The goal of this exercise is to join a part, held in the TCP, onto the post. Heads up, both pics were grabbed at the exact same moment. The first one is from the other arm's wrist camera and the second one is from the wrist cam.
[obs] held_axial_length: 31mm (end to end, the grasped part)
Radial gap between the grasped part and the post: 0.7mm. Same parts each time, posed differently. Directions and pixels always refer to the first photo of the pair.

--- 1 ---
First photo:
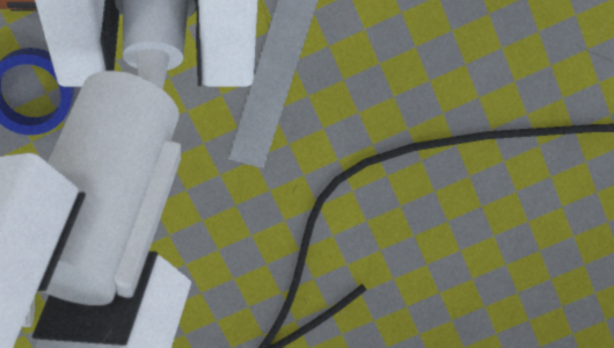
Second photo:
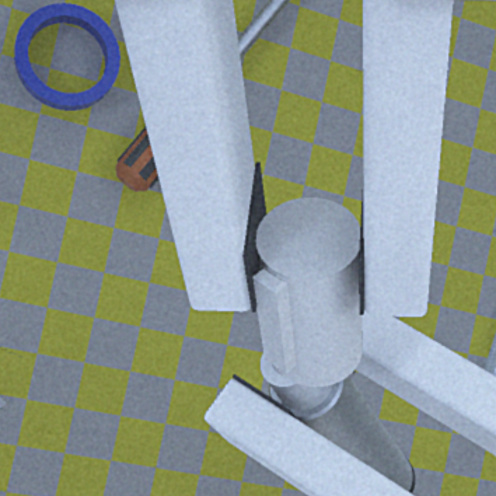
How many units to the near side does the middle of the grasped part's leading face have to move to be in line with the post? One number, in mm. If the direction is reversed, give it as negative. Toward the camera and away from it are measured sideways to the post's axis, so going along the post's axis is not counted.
-11.8

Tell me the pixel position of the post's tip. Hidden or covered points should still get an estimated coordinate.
(151, 94)

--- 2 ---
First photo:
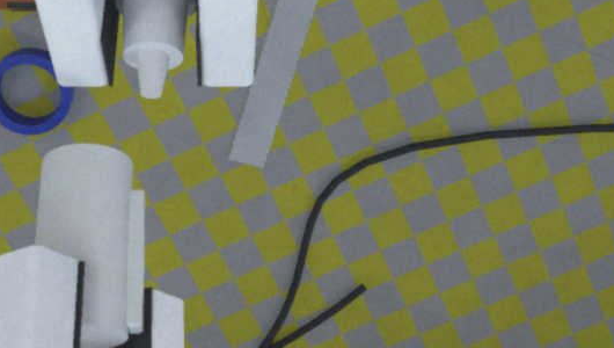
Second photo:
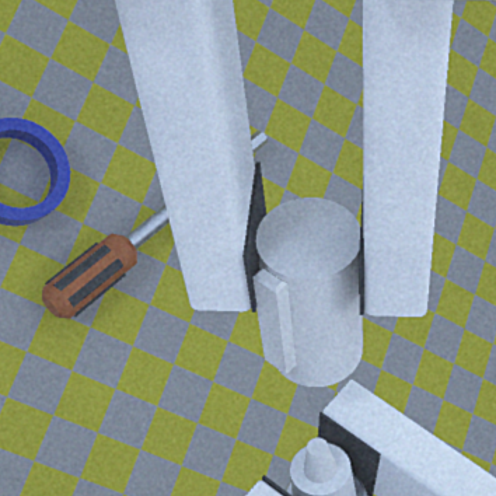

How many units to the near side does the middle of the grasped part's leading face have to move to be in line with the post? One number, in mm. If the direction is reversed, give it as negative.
9.8

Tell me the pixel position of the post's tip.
(151, 94)

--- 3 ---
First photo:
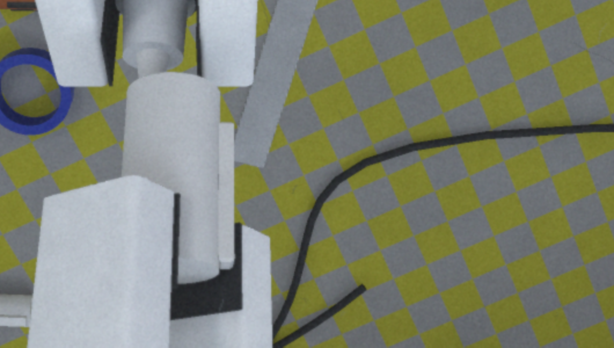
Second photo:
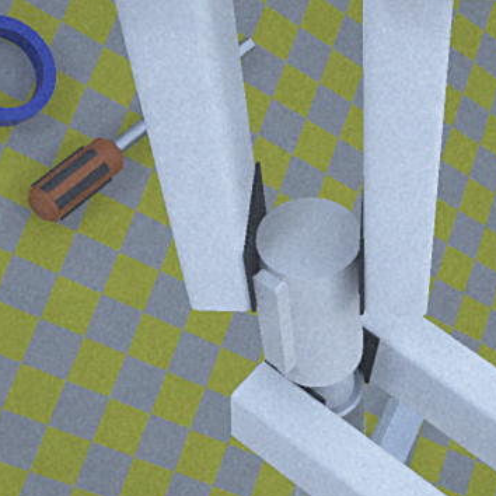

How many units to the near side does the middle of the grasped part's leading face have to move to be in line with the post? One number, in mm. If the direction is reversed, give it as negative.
-3.2

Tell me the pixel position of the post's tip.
(151, 94)

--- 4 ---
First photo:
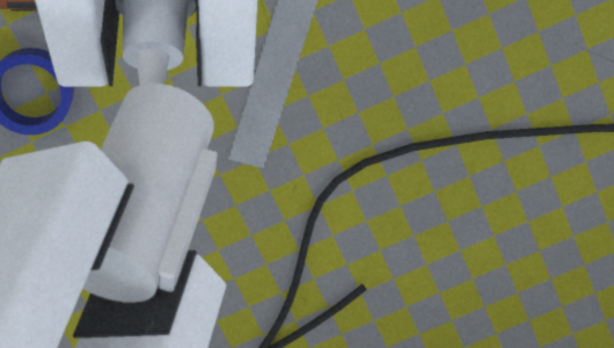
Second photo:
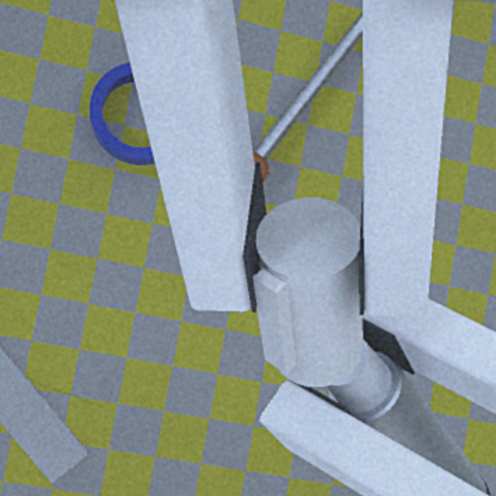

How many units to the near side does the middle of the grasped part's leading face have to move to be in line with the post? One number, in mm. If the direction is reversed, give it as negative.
-3.6

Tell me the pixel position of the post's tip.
(151, 94)

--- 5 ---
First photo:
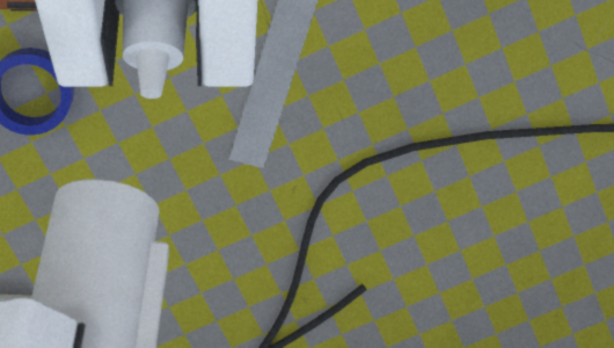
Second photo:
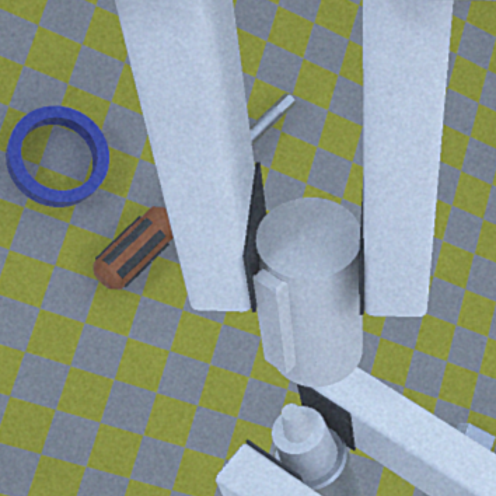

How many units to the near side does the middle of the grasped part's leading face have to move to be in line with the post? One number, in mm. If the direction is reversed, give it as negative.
-8.2

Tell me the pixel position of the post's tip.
(151, 94)
